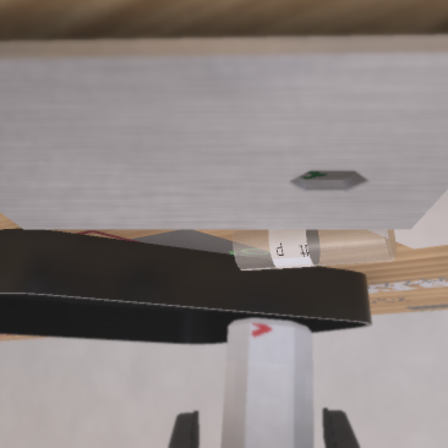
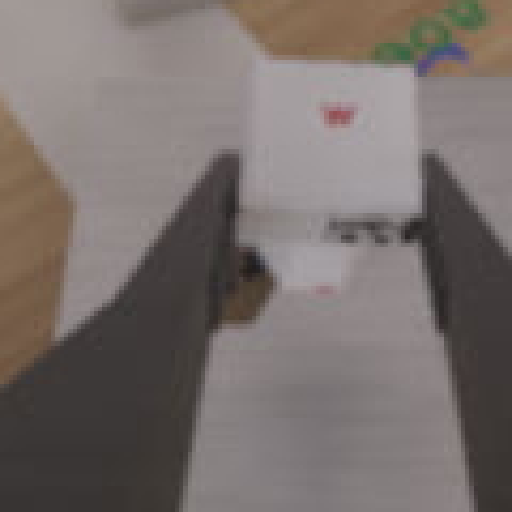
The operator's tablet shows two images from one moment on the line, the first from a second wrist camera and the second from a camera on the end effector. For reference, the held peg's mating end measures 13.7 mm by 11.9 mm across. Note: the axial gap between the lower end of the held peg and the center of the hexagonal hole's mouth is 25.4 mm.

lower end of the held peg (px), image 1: (270, 323)
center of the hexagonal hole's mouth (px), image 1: (328, 182)
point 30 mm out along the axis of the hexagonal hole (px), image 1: (345, 360)
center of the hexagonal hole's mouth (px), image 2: (226, 282)
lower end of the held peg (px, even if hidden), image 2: (311, 251)
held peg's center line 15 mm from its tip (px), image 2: (321, 193)
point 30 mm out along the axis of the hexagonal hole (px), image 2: (214, 178)
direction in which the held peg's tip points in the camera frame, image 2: [-0.09, 0.63, 0.77]
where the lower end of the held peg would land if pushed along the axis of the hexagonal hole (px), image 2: (309, 332)
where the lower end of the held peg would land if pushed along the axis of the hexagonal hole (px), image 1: (265, 169)
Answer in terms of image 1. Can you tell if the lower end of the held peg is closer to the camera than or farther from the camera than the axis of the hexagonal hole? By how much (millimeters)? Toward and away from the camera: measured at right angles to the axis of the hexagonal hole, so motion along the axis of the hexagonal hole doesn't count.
9.1 mm closer
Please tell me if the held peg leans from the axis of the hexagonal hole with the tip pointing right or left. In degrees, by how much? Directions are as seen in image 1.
4° right
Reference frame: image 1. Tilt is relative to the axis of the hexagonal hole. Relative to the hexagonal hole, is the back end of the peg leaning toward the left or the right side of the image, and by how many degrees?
Toward the left side, 4 degrees
